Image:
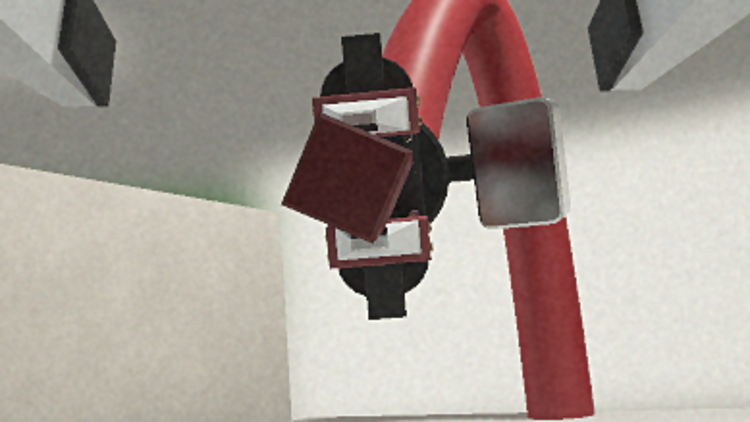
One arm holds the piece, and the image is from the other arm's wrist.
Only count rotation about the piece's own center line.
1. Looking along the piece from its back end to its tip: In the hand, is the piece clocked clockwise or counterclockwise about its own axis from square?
Counterclockwise

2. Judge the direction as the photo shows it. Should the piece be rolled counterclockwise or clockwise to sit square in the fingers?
Counterclockwise

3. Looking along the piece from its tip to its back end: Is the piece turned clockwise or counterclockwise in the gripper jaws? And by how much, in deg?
Clockwise, 28°

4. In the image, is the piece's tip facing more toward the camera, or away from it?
Toward
